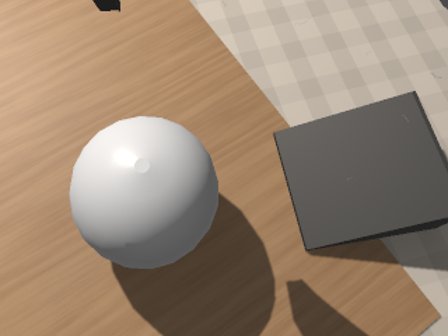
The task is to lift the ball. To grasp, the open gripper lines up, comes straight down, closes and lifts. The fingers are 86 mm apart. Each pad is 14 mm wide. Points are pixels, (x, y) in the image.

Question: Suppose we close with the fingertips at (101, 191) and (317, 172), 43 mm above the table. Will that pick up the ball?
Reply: No.
